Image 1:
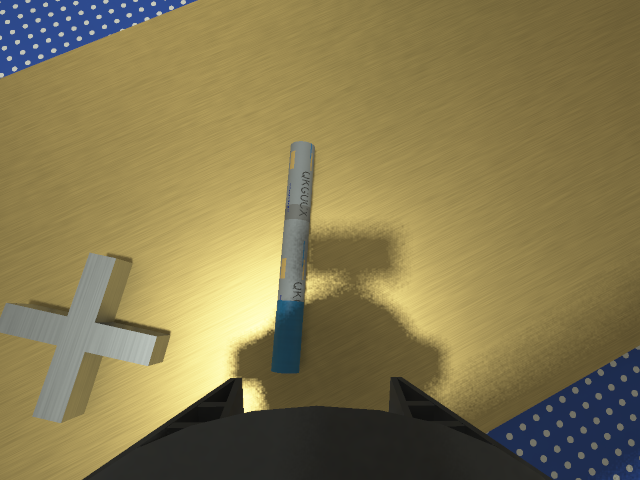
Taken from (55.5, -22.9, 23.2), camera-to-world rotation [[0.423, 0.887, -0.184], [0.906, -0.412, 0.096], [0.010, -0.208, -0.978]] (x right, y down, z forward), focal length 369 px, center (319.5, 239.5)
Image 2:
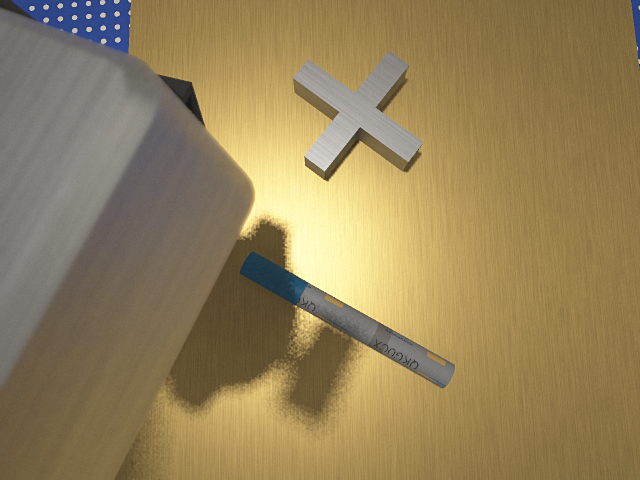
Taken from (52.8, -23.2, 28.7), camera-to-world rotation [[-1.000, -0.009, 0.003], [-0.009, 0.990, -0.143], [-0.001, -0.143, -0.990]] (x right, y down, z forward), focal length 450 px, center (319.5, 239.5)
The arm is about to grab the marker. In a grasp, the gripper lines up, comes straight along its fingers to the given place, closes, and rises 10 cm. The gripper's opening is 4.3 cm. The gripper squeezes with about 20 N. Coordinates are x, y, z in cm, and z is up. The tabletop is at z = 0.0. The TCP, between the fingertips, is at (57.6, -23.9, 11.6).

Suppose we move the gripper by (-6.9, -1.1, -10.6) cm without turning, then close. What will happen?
A finger hits the marker on the way in.

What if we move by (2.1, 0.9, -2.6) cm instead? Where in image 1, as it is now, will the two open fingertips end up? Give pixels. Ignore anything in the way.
(303, 429) and (424, 428)

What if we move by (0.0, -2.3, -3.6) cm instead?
(205, 406) and (317, 405)
